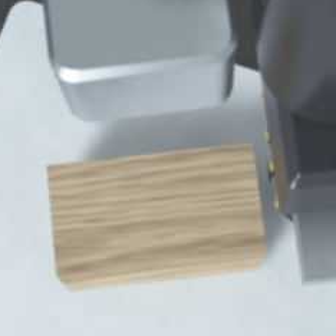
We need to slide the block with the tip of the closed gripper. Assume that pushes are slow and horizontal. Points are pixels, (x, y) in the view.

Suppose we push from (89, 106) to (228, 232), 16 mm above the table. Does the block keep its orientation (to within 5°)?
No.
